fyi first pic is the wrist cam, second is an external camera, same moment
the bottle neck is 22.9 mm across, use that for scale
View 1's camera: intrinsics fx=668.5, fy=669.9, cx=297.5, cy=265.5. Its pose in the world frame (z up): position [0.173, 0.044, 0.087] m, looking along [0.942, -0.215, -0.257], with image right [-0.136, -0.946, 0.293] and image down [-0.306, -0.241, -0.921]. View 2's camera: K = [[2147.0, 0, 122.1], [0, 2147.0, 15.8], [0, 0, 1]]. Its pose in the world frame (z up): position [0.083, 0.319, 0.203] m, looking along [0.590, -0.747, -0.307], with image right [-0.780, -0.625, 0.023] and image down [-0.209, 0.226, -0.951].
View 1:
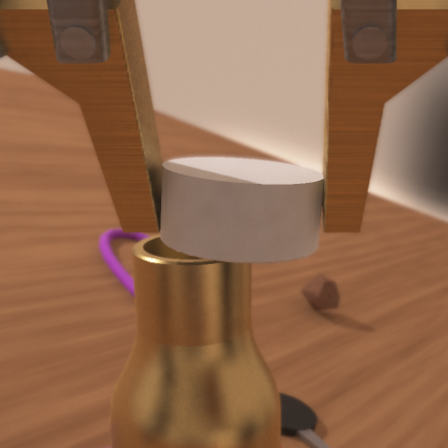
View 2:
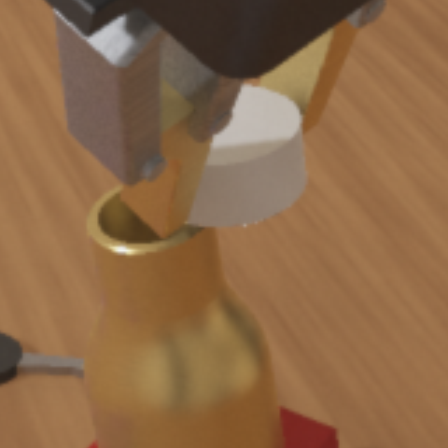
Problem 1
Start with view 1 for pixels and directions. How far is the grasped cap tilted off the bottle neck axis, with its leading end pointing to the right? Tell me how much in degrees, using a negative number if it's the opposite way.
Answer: -4
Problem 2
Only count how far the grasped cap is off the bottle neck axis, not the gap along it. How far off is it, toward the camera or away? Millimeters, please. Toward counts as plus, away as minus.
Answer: +12.2 mm
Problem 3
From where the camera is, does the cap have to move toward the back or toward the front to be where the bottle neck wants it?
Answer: back
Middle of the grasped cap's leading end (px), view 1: (239, 241)
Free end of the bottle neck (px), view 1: (192, 245)
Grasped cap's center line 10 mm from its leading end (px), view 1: (243, 184)
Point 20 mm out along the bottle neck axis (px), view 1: (189, 141)
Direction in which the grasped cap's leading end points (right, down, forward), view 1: [-0.08, 0.96, 0.28]
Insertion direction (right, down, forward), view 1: [-0.02, 0.95, 0.30]
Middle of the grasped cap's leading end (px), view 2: (228, 185)
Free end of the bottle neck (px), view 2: (149, 212)
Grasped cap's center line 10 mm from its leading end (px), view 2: (223, 137)
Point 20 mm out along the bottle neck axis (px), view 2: (132, 119)
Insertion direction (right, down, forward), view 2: [0.15, 0.85, 0.50]
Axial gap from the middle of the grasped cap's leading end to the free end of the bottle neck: 4.1 mm
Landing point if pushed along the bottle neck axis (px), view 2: (231, 204)
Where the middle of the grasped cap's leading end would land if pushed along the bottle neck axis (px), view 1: (240, 263)
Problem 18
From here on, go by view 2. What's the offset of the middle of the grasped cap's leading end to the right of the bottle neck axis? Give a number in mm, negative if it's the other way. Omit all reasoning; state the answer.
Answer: 14.9
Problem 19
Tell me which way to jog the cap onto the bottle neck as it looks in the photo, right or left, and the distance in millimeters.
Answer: Left, 14.9 millimeters
